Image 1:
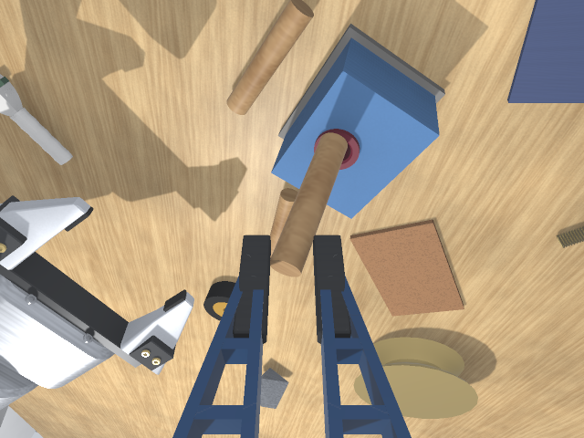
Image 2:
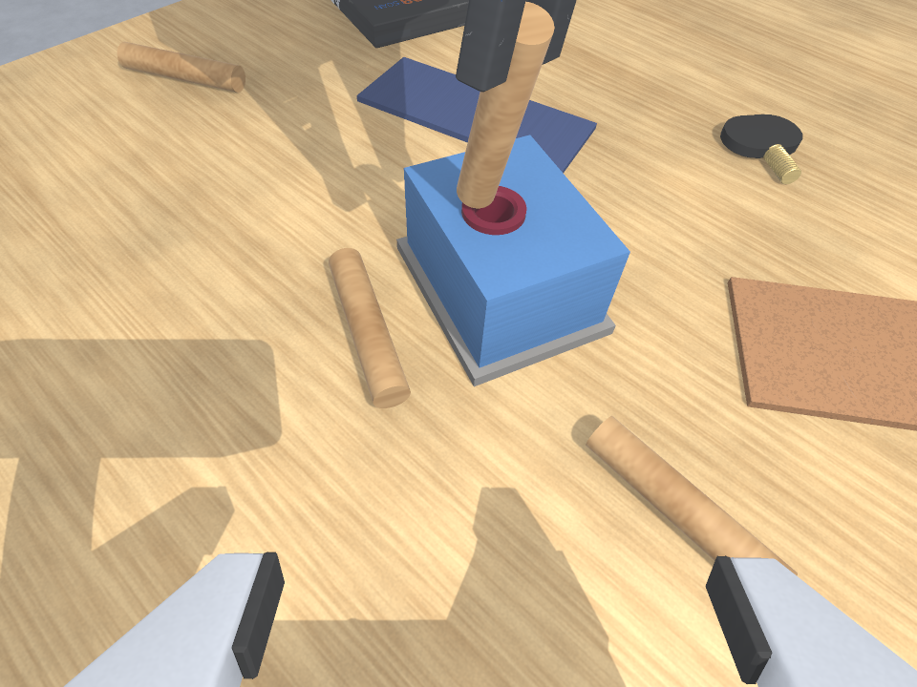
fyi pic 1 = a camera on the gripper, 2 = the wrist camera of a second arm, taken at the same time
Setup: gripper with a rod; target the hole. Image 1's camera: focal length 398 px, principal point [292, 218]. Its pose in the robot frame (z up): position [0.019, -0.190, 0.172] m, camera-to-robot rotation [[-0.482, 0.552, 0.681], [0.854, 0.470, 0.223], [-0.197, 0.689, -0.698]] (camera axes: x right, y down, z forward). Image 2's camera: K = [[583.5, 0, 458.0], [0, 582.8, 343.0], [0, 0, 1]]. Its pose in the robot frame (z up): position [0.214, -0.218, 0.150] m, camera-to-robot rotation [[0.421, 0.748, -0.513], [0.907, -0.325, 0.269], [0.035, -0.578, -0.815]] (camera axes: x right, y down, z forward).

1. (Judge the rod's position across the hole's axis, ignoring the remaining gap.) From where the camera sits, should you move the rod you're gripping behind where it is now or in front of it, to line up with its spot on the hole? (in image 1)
Behind

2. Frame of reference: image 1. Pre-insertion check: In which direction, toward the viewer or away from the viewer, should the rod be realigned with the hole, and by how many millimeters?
Away from the viewer, 5.8 mm

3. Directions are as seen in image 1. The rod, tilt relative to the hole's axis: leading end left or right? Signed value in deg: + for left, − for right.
-7

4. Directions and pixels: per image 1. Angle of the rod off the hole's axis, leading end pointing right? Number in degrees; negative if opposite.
+7

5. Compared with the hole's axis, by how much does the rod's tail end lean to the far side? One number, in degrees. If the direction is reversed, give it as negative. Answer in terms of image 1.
+15

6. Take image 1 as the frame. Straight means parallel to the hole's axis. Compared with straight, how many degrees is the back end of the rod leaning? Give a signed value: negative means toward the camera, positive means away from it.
+15°

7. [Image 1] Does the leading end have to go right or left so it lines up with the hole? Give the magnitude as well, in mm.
1.6 mm right
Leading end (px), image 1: [333, 143]
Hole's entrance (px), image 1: [336, 151]
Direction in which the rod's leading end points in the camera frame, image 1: [0.33, -0.81, 0.48]
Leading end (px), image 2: [475, 191]
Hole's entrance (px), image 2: [494, 206]
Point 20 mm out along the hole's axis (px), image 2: [501, 146]
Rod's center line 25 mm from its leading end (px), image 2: [493, 131]
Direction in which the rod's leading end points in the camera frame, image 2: [-0.15, 0.34, 0.93]
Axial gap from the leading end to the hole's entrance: 3.1 mm
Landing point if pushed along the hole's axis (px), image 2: [475, 199]
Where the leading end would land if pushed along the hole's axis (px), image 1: [334, 138]

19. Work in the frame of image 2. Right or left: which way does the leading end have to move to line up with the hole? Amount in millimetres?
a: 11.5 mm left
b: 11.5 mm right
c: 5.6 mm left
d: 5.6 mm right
d

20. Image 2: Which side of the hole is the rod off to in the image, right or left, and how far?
Left, 5.6 mm

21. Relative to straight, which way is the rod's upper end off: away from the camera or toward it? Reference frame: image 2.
Its upper end is off toward the camera.

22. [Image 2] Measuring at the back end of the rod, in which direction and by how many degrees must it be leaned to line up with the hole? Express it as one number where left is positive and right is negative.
+8°

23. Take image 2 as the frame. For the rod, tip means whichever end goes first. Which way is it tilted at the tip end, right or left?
left
